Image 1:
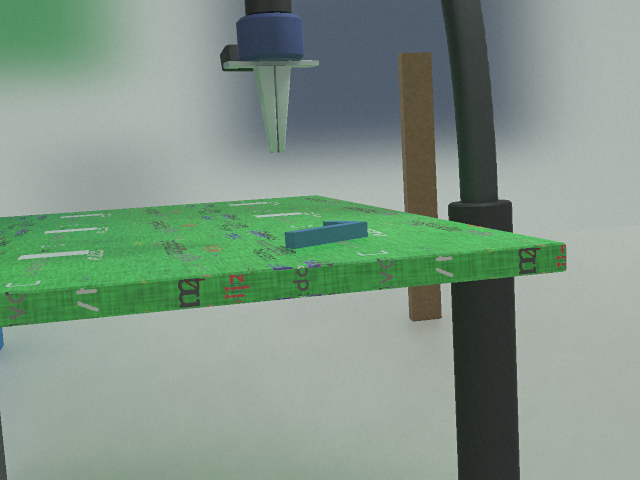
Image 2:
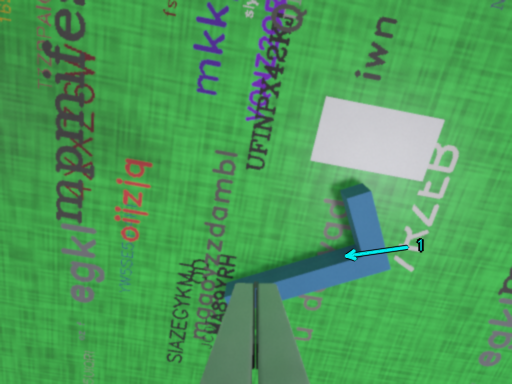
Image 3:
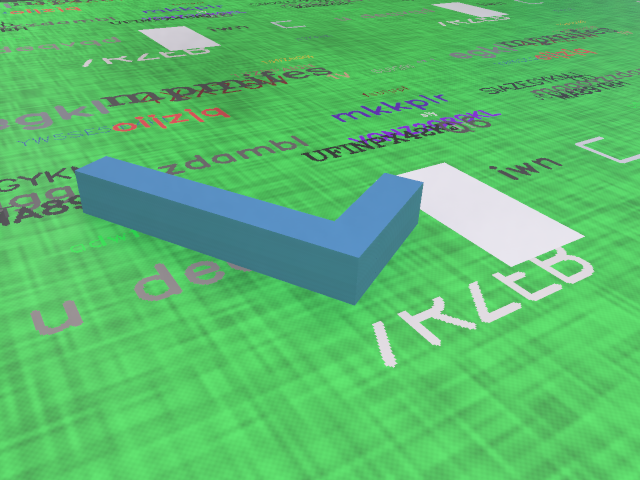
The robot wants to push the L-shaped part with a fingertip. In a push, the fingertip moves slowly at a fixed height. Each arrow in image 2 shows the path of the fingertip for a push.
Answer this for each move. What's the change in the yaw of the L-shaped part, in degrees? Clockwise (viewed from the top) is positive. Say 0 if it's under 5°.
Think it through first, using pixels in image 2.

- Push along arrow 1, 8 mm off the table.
Center of mass: (319, 261)
Path: (406, 247) to (346, 256)
The line of the push goes through the center of mass.
That leaves almost no lever to turn it.
Answer: 0
